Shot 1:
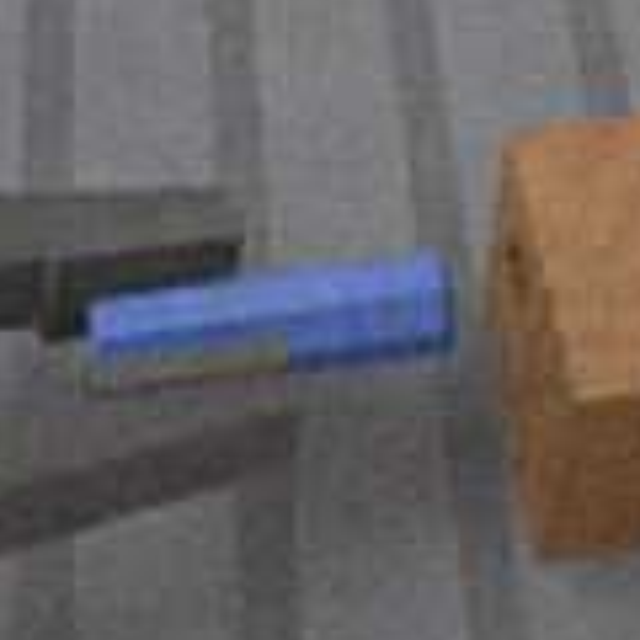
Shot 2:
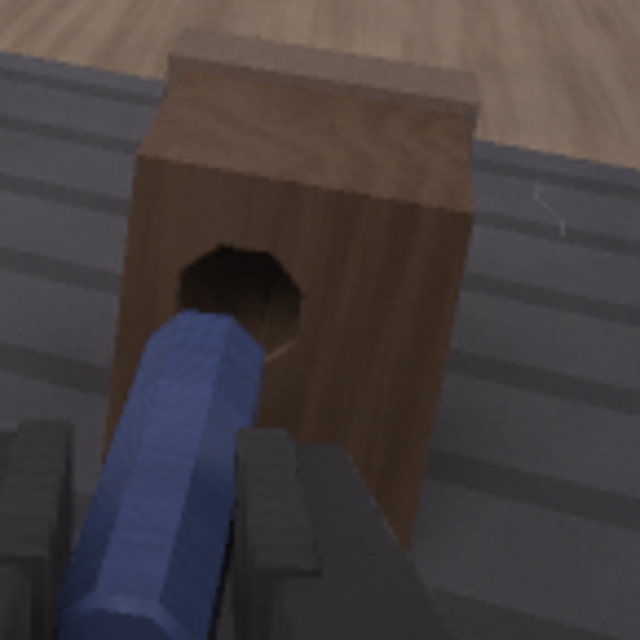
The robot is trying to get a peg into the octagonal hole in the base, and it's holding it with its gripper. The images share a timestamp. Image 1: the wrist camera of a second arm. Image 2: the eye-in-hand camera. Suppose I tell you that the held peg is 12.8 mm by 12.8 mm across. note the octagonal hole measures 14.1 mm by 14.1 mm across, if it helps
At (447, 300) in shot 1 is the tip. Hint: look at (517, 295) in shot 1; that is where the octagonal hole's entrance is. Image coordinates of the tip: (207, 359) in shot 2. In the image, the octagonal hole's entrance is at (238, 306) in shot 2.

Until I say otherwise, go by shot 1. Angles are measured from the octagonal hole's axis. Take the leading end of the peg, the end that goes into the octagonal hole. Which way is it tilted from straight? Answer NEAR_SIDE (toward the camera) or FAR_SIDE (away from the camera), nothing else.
NEAR_SIDE
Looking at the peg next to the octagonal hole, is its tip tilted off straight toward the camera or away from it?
Its tip is tilted off toward the camera.
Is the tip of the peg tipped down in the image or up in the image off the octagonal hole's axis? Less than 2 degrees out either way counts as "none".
none
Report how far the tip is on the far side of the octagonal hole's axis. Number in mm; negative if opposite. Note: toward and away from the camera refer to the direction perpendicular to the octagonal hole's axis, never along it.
3.4
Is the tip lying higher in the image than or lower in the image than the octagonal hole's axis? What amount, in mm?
higher, 0.5 mm
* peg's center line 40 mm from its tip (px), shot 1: (135, 346)
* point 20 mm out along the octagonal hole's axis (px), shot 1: (361, 314)
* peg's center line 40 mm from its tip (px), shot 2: (135, 623)
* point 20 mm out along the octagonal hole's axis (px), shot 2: (215, 398)
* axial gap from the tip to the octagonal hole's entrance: 8.4 mm
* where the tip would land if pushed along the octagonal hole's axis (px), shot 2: (217, 323)
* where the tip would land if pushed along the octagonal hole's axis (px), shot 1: (512, 292)
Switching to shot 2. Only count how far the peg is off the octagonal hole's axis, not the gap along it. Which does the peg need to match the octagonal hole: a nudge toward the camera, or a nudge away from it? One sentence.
It needs a nudge toward the camera.
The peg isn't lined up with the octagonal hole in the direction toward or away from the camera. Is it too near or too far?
Too far
